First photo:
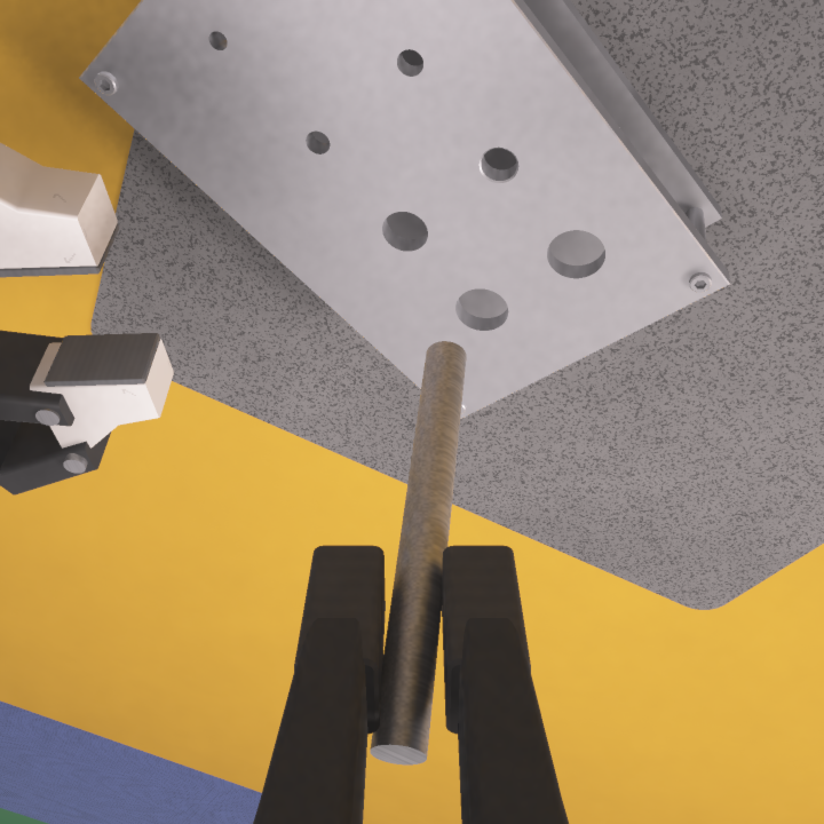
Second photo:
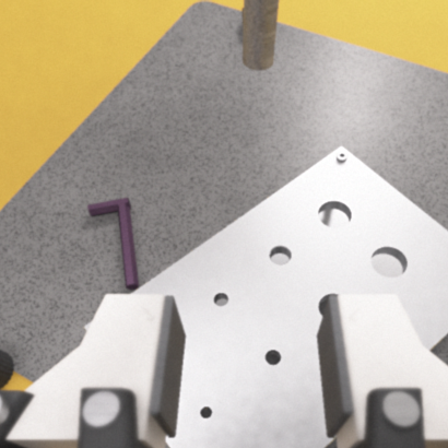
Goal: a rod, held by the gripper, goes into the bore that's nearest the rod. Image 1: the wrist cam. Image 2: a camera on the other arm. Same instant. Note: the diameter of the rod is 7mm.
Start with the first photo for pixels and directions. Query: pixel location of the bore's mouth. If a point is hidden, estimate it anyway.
(498, 165)

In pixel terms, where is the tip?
(446, 355)

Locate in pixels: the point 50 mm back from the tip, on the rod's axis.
(414, 621)

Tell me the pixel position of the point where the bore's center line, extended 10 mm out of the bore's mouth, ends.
(494, 187)

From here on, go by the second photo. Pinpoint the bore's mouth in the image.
(280, 254)

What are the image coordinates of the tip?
(257, 61)

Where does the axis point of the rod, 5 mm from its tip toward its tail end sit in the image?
(259, 35)

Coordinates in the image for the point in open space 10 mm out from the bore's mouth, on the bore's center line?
(281, 241)

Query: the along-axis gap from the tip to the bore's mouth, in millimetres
80.4 mm

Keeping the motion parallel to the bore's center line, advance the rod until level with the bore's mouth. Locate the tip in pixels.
(259, 255)

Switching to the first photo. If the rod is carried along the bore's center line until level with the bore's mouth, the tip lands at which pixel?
(498, 131)

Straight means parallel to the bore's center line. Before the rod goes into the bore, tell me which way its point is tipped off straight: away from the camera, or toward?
Toward

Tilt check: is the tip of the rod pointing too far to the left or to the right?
left

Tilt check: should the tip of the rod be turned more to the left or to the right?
right

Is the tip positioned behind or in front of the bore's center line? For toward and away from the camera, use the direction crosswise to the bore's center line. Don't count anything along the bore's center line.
in front

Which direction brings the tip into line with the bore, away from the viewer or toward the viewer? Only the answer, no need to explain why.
away

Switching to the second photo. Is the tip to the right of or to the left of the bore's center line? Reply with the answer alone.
left

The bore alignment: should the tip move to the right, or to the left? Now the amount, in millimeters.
right, 8.8 mm
